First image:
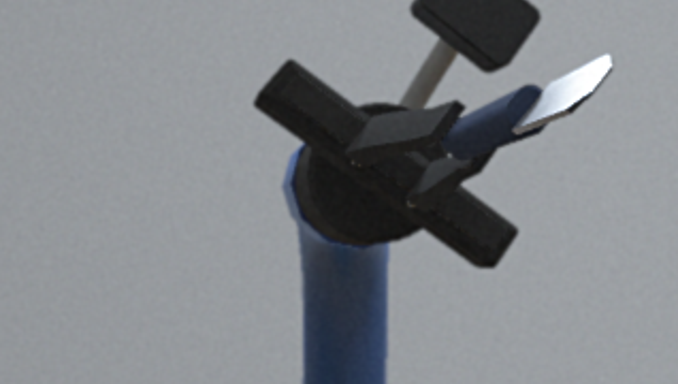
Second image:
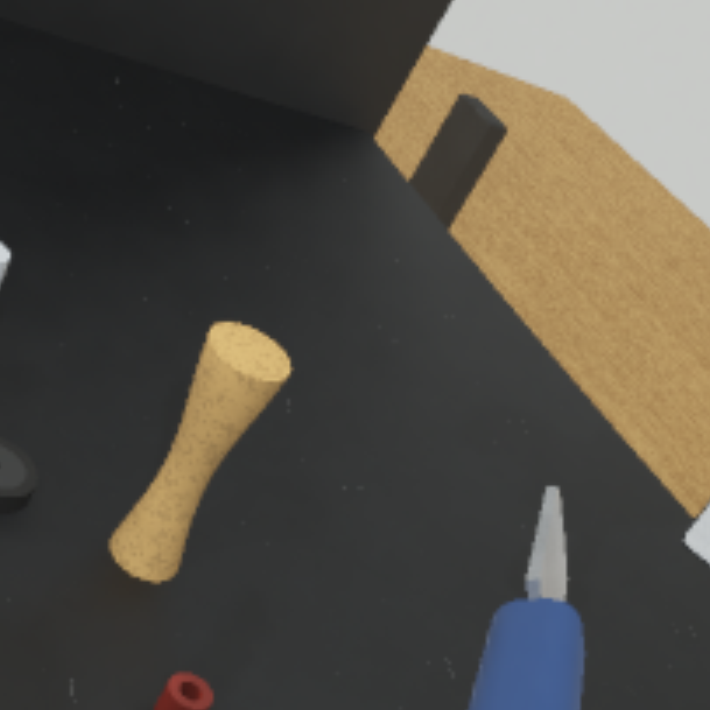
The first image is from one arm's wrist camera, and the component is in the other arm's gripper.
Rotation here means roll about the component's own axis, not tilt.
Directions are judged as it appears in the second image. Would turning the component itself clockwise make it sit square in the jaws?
Yes
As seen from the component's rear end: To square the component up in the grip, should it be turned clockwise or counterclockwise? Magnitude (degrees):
4° clockwise
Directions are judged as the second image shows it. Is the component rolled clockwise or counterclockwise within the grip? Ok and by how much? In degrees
4° counterclockwise
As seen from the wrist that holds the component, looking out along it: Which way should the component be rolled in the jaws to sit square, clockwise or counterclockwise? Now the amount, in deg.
4° clockwise
